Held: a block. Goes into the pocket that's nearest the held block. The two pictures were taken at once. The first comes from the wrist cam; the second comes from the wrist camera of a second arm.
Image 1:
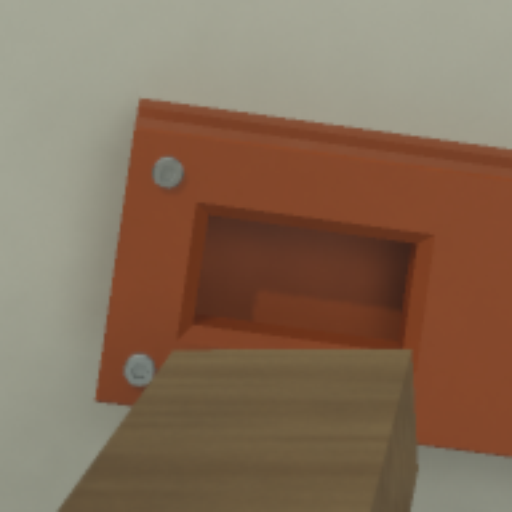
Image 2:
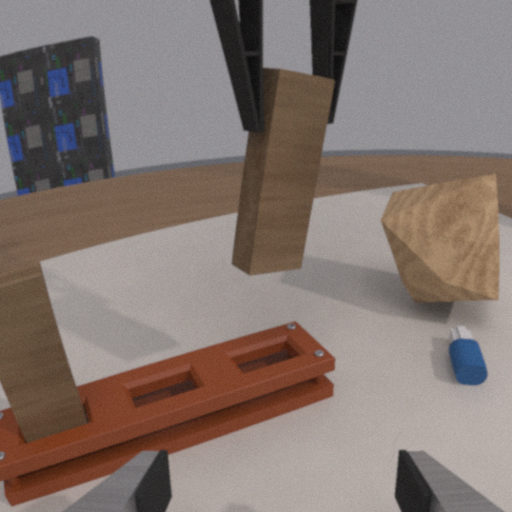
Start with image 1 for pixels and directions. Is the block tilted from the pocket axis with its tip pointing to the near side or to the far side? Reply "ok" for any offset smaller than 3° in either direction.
far side
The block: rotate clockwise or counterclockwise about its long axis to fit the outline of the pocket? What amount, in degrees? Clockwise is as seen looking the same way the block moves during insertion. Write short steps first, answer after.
Across its tip, its midline runs from [176, 408] to [415, 408]
Matched to the pocket, that would run from [177, 385] to [414, 432]
So it's rolled about 11° counterclockwise
Final answer: clockwise, 11°
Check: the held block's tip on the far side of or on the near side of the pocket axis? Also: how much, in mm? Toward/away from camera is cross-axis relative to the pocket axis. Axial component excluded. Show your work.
Image 1: tip at [294, 408], pocket at [306, 288]
Image 2: tip at [266, 266], pocket at [265, 353]
Let g be the gap along the axis, d the offset away from image 1's camera, and s the offset to the right in image 1
s ≈ -4.3 mm
In image 1 it looks 12.7 mm out along the axis: 0.27 g + 0.96 d + 0.03 s = 12.7
In image 2 it looks 37.2 mm out along the axis: 0.82 g + 0.41 d - 0.39 s = 37.2
Solving: g = 42.6 mm, d = 1.4 mm
Final answer: far side, 1.4 mm
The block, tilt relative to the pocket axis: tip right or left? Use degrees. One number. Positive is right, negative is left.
+10
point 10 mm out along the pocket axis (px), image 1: [310, 308]
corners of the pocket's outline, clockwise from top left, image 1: [208, 218], [419, 247], [404, 357], [192, 329]
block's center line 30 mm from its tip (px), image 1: [254, 501]
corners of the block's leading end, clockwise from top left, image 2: [231, 264], [281, 258], [301, 269], [249, 276]
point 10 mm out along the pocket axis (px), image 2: [264, 335]
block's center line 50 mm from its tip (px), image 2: [284, 152]
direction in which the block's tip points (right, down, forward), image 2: [-0.15, 0.85, 0.51]
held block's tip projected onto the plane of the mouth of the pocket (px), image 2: [269, 348]
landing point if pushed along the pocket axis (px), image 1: [278, 304]
